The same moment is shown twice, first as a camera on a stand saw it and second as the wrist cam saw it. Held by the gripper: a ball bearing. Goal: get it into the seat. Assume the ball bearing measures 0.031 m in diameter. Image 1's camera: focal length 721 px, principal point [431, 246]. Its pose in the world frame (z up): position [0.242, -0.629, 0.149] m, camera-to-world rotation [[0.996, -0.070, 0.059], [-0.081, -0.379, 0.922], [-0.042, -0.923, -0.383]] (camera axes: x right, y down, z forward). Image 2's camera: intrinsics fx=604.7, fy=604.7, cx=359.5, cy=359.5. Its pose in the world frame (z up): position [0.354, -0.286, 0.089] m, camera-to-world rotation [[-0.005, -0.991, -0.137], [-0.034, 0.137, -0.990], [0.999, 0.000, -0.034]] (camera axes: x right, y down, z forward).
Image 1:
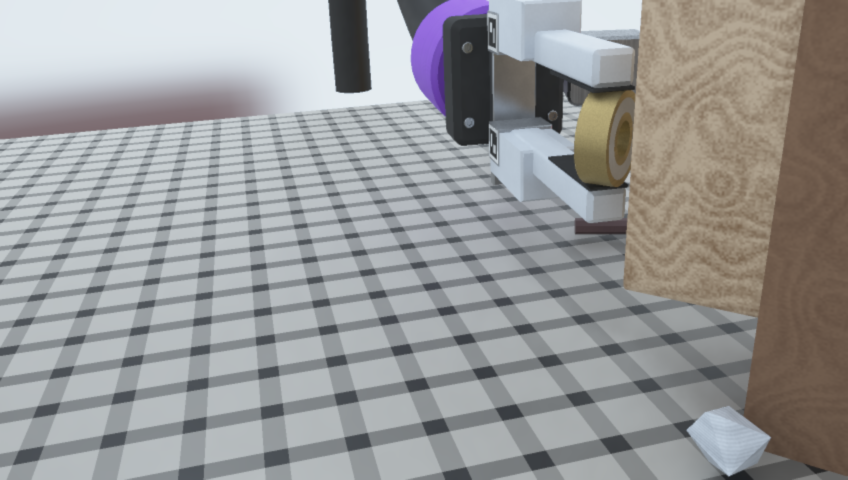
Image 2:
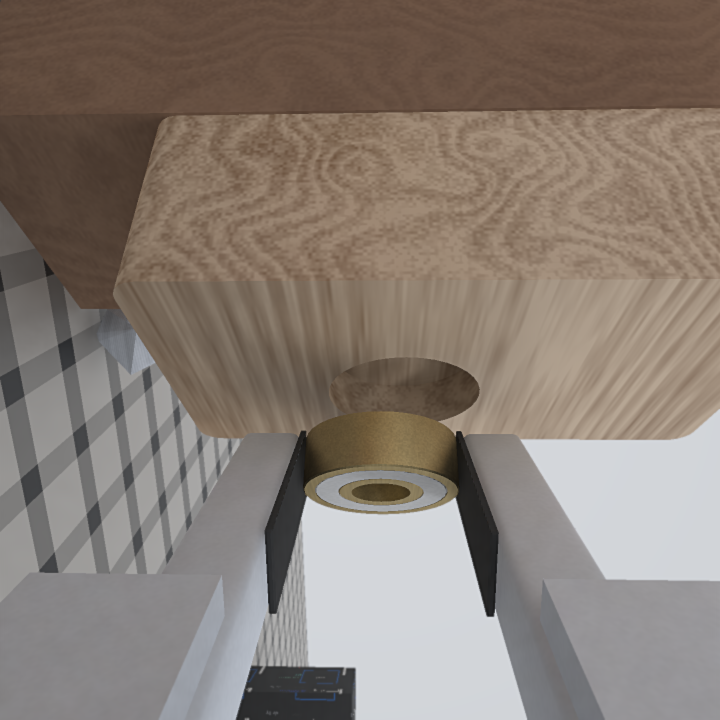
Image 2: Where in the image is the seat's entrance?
[403, 395]
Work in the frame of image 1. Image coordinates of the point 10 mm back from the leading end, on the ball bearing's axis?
[594, 135]
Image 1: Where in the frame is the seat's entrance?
[658, 125]
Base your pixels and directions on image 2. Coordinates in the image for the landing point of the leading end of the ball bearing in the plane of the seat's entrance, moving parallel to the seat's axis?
[380, 400]
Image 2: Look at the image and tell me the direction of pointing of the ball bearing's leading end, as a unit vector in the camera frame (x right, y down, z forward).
[0.02, -0.87, 0.50]
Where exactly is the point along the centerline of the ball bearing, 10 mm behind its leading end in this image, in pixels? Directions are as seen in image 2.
[380, 489]
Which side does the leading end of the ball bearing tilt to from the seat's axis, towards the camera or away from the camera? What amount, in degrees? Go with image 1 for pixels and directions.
0°
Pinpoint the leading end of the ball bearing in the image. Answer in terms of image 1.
[623, 139]
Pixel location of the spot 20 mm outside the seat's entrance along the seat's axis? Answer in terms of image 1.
[597, 119]
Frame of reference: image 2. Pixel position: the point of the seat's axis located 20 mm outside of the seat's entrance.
[405, 486]
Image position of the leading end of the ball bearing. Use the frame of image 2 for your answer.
[380, 443]
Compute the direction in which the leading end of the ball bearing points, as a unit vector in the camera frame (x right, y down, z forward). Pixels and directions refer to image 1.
[0.84, 0.18, -0.52]
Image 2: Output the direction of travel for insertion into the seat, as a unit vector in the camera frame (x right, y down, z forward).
[0.02, -0.87, 0.50]
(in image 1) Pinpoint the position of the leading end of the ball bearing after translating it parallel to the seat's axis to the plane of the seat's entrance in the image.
[654, 142]
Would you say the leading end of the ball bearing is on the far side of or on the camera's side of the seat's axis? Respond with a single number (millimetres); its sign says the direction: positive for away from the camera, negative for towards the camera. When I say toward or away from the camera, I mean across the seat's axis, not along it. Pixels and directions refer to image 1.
-1
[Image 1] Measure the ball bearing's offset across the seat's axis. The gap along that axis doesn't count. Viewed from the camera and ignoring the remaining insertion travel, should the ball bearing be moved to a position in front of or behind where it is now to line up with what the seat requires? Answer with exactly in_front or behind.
behind
